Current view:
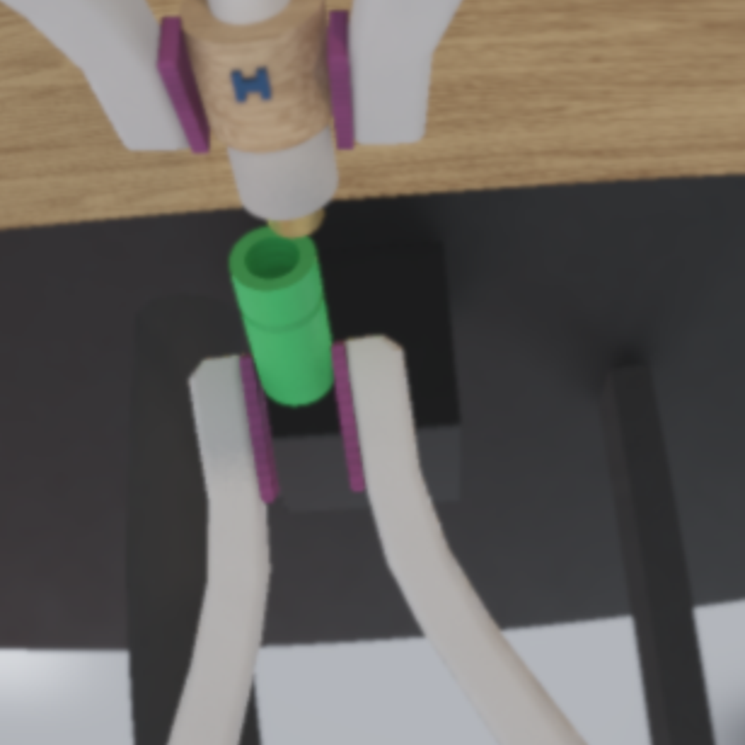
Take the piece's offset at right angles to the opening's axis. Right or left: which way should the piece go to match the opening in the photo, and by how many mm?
Left, 3.4 mm

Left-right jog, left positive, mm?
3.4 mm

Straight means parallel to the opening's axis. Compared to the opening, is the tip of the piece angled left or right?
Right.

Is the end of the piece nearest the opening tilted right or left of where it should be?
right

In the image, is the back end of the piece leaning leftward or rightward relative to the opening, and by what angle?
Leftward, 2°

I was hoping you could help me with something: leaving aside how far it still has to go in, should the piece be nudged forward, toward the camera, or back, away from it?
back

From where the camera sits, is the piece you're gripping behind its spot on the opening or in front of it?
In front
